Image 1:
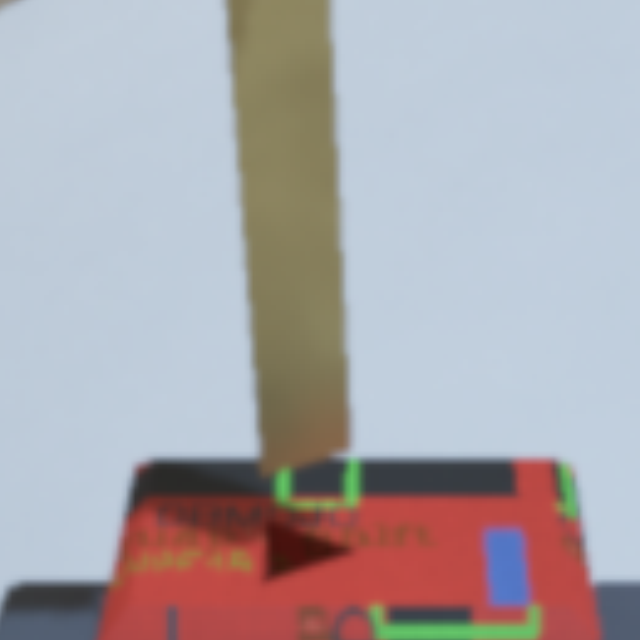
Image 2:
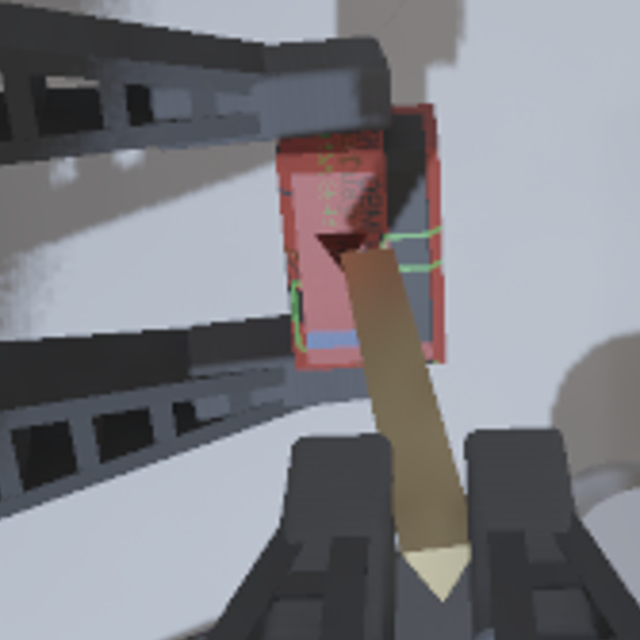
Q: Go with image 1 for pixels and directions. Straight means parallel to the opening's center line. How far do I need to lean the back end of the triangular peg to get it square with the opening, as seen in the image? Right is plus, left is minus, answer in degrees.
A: 2°
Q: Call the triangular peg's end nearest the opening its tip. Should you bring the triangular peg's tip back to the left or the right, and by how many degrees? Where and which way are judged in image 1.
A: The left, 2°
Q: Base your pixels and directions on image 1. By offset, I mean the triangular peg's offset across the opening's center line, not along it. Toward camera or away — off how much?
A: 3.7 mm away from the camera.
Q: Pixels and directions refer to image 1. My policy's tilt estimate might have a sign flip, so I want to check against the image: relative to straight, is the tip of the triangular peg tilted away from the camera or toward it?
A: The tip is tilted toward the camera.
